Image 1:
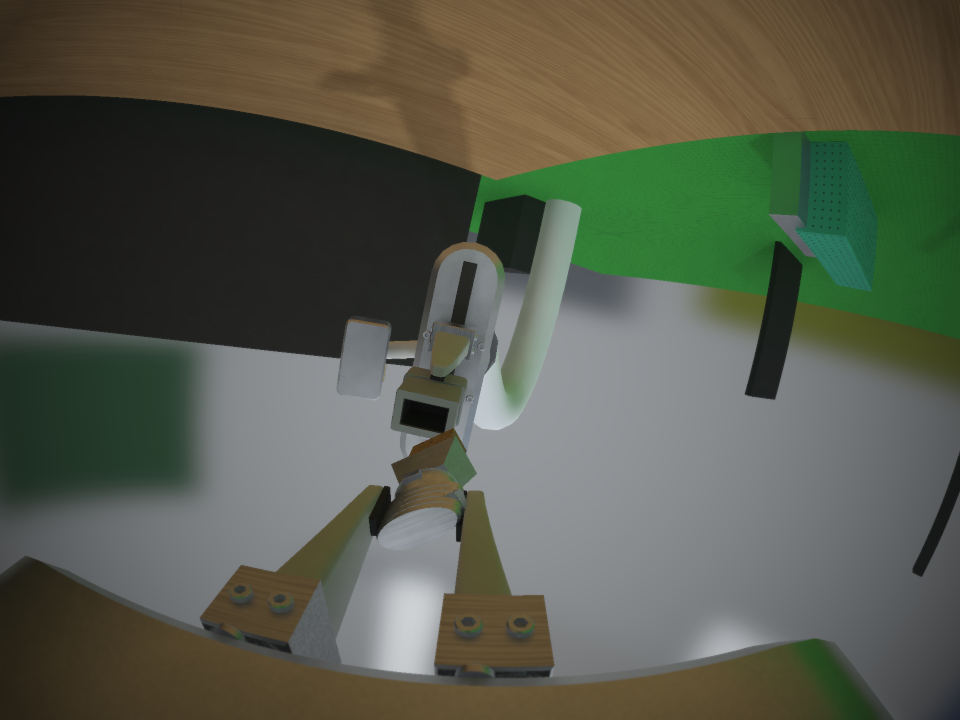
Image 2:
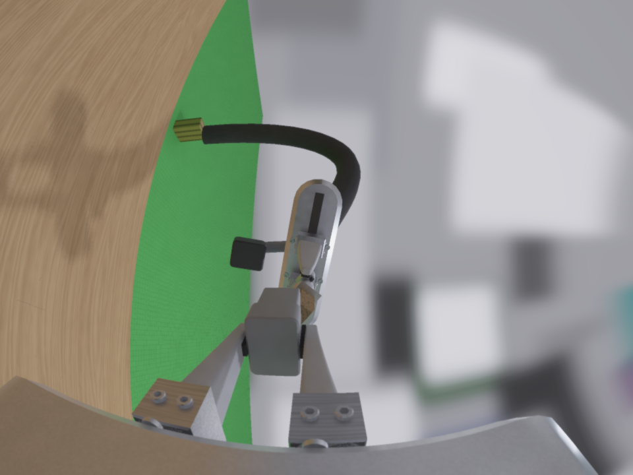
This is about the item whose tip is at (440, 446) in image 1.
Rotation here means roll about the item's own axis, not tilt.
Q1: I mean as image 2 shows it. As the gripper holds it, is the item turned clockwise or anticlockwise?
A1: Clockwise
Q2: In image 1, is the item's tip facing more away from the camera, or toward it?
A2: Away
